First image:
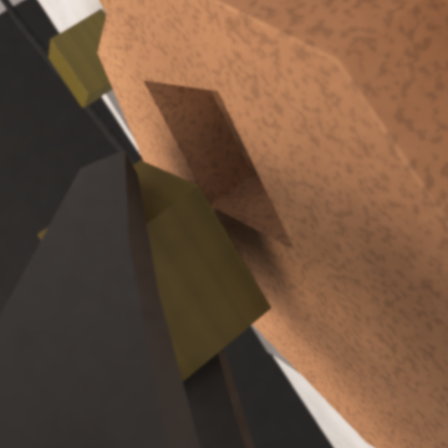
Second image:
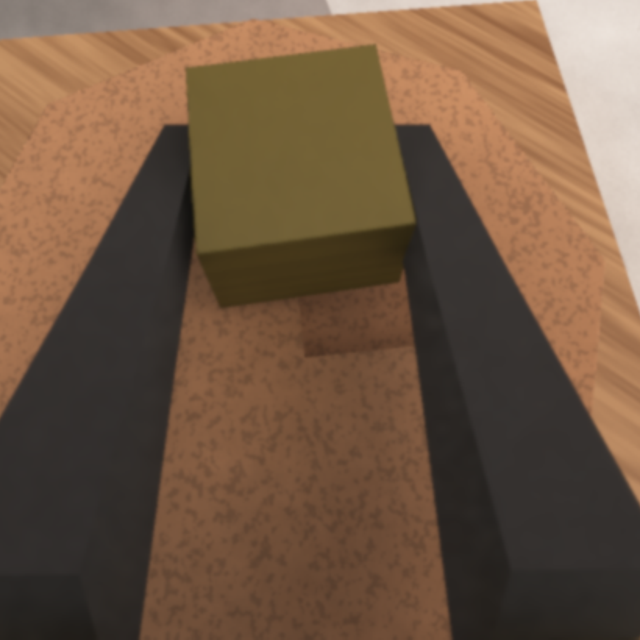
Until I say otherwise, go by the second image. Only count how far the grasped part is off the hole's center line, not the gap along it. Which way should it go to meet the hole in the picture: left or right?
Right
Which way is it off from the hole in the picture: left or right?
Left
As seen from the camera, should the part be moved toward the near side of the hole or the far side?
near
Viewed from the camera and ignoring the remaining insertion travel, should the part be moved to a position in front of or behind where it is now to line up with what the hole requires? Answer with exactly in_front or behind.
in_front
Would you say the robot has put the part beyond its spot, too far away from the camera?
Yes
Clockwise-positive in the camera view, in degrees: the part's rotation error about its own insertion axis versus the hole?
-2°
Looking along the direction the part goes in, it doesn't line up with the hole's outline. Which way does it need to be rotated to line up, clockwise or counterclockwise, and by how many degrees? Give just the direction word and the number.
clockwise 2
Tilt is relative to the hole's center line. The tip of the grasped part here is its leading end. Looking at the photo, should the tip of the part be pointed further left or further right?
It should be pointed further left.
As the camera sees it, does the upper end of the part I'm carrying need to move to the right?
Yes
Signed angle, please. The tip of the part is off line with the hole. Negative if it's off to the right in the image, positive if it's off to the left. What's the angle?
-2°
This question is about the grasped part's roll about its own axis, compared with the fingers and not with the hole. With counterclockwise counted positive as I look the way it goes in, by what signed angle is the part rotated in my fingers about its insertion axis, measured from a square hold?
8°
